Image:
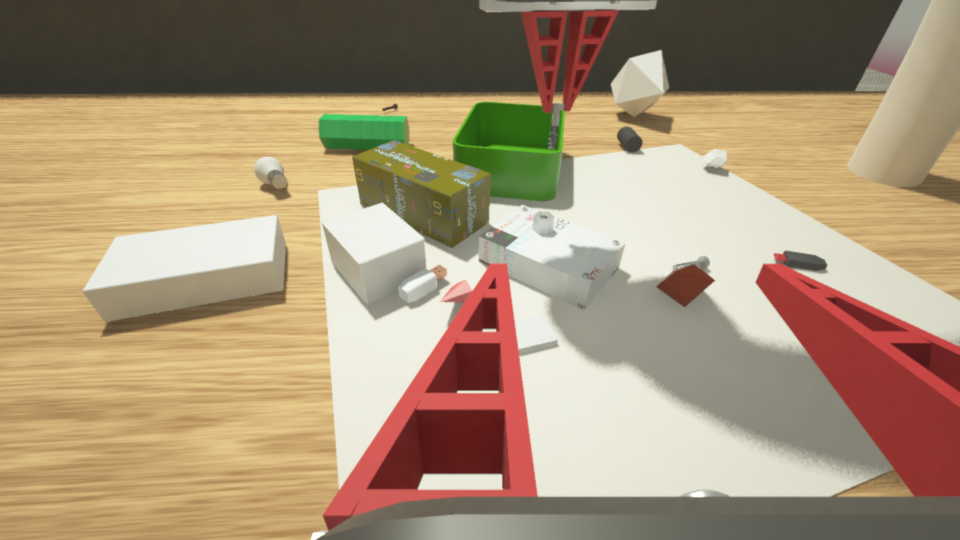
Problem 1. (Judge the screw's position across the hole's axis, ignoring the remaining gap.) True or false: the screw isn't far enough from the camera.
False
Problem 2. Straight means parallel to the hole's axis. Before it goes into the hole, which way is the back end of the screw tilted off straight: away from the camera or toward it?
The back end is tilted 12° away from the camera.
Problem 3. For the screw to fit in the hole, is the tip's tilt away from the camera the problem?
No
